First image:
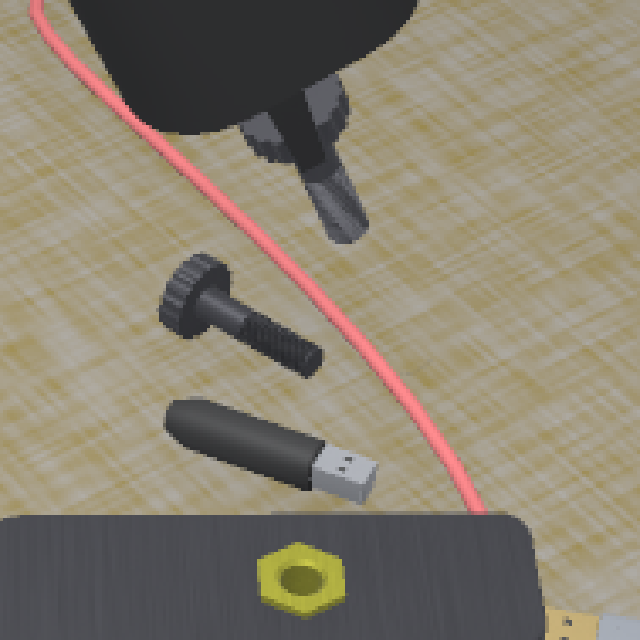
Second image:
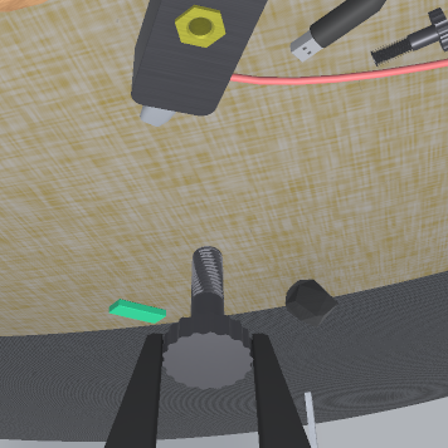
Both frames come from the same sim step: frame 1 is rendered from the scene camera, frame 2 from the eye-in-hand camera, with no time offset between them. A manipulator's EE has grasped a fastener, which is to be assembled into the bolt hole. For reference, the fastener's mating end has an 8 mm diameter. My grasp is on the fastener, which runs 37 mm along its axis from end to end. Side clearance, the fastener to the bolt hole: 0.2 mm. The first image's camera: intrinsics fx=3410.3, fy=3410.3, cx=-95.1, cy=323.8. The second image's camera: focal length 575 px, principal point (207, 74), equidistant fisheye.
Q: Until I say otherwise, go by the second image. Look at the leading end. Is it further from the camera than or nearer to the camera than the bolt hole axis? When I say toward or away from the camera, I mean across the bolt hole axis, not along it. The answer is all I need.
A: Further

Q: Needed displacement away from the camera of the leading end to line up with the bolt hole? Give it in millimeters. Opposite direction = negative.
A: -3.0

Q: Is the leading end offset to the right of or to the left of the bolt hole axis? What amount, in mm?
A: 0.8 mm left

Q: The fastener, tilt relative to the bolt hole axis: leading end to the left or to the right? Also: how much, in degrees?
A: 1 deg right

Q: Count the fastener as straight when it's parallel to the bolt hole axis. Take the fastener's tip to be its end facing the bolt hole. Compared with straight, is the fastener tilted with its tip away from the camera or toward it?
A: It's tilted with its tip away from the camera.

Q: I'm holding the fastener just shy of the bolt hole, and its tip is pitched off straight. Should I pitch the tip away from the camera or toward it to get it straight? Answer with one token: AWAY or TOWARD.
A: TOWARD
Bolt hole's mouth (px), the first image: (301, 577)
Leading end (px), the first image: (348, 228)
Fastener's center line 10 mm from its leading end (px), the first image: (332, 194)
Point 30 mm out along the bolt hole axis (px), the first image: (311, 468)
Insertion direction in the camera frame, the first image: [0.02, 0.74, 0.67]
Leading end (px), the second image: (207, 256)
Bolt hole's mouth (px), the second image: (200, 28)
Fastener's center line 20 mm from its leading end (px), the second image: (207, 309)
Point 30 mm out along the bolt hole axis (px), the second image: (203, 86)
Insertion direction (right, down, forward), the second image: [-0.04, -0.69, 0.73]
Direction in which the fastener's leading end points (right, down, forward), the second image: [0.00, -0.35, 0.94]
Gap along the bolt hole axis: 90.4 mm
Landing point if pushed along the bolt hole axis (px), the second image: (198, 34)
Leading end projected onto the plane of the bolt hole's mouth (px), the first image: (317, 576)

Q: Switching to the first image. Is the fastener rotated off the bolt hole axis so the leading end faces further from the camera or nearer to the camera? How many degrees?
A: 12 deg further

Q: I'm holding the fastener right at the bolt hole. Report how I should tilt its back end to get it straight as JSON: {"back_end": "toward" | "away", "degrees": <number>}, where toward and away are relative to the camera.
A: {"back_end": "away", "degrees": 12}
